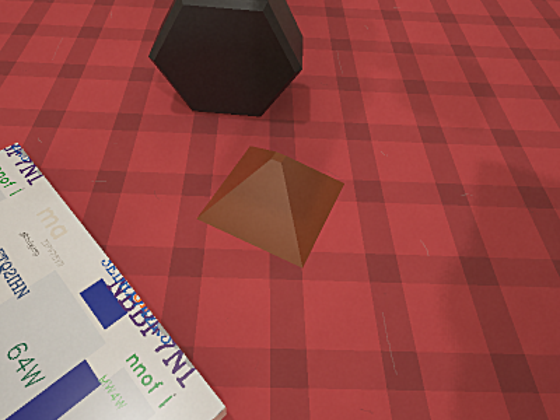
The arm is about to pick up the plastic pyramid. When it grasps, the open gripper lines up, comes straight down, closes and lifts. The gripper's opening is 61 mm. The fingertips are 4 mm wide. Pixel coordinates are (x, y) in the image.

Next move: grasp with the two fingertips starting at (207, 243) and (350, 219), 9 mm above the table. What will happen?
It slips out as the fingers close.
